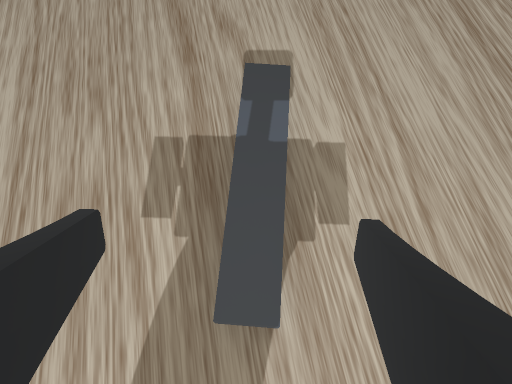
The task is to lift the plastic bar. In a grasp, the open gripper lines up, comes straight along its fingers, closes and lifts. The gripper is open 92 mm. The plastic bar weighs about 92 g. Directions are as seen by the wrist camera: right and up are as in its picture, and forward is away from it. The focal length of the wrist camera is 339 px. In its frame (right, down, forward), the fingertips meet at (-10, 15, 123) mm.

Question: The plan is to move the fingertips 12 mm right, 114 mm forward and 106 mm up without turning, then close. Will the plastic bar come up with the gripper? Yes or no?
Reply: No

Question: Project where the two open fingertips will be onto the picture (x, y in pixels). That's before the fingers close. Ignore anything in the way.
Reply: (193, 59) and (325, 64)

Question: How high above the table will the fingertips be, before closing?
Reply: 46 mm

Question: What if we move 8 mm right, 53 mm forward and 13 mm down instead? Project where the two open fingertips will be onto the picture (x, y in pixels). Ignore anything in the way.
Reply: (164, 243) and (341, 249)

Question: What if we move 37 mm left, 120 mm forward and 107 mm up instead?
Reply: (126, 61) and (255, 65)
